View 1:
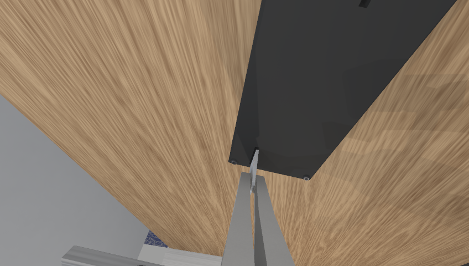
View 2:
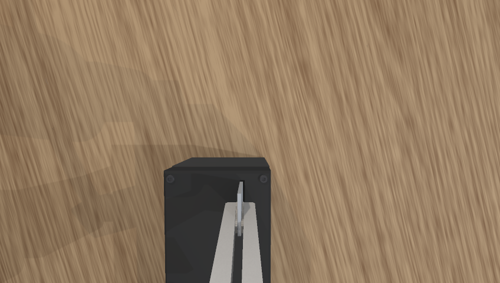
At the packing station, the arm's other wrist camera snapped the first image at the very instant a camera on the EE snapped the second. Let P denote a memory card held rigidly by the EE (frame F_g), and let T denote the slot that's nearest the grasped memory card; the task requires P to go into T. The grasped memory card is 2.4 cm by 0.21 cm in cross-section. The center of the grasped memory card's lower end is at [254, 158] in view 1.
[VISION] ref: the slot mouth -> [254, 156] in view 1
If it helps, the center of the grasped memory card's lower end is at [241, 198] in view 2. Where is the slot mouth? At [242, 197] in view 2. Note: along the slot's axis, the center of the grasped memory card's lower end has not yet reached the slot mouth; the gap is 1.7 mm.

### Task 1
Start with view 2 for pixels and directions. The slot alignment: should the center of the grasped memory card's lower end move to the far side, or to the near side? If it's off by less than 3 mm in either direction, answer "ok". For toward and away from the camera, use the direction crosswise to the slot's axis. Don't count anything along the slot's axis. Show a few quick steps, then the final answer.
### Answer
View 2: leading end at [241, 198], slot at [242, 197]
View 1: leading end at [254, 158], slot at [254, 156]
Let g be the gap along the axis, d the offset away from view 2's camera, and s the offset to the right in view 2
s ≈ -0.5 mm
In view 2 it looks 0.4 mm out along the axis: 0.28 g + 0.96 d + 0.01 s = 0.4
In view 1 it looks 1.4 mm out along the axis: 0.8 g - 0.58 d - 0.15 s = 1.4
Solving: g = 1.6 mm, d = -0.1 mm
Final answer: ok

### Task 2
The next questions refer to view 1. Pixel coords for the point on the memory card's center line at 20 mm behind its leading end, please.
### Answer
[251, 178]

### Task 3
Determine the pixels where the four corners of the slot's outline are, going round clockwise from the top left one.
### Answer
[255, 146], [259, 147], [253, 165], [249, 164]

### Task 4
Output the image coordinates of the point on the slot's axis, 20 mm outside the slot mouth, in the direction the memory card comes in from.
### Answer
[251, 176]

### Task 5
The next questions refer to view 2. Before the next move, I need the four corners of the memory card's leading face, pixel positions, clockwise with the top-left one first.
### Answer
[239, 181], [242, 181], [242, 215], [239, 215]

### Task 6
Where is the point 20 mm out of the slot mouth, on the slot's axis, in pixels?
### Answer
[241, 207]

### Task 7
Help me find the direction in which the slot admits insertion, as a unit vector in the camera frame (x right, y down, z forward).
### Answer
[0.00, -0.04, 1.00]

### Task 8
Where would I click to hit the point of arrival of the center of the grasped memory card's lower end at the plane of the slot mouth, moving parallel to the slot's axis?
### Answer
[241, 197]

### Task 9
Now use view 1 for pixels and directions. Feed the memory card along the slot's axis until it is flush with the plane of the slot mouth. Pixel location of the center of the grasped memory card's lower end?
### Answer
[254, 156]
